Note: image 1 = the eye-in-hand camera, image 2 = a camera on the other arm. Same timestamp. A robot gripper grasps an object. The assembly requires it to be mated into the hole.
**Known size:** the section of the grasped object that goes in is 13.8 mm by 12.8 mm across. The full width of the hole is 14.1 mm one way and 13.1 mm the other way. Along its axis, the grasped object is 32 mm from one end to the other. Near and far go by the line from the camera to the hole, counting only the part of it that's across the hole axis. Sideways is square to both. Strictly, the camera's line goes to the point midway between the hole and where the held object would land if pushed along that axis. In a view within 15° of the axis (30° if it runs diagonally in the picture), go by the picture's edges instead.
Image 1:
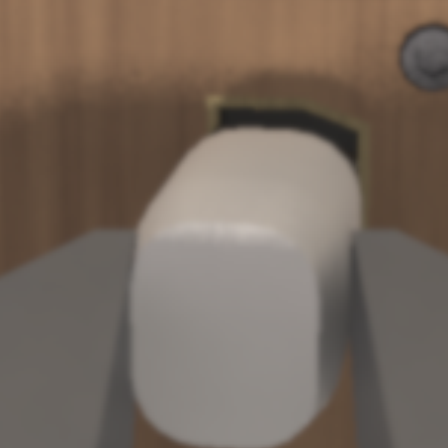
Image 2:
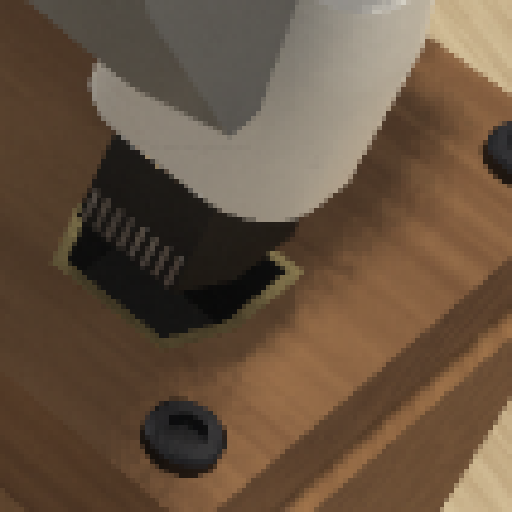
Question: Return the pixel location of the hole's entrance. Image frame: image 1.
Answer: (288, 181)

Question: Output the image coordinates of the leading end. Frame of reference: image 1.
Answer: (286, 202)

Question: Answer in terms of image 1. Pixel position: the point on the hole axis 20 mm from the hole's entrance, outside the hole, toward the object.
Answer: (280, 254)

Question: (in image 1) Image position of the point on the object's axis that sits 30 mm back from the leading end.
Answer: (228, 328)

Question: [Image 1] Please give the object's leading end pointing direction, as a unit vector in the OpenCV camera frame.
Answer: [0.15, -0.19, 0.97]

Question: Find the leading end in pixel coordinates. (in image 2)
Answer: (172, 221)

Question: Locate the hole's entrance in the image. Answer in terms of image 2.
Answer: (166, 258)

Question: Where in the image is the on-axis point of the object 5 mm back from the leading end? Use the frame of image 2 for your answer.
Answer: (193, 178)

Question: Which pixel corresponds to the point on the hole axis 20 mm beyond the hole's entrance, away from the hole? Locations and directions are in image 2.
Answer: (234, 97)

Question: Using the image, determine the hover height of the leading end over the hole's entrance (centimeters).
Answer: 0.42 cm

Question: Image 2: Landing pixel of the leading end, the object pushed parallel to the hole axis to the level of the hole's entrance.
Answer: (159, 252)

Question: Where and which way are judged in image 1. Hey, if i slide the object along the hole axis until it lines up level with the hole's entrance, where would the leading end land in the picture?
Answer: (287, 188)

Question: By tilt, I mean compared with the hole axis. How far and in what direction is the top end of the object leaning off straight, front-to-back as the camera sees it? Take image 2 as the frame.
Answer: 6° away from the camera

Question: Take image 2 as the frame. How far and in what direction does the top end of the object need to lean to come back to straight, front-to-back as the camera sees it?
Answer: 6° toward the camera

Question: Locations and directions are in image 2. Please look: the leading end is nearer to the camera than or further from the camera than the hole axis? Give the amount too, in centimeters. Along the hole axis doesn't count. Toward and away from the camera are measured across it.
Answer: Further, 0.03 cm
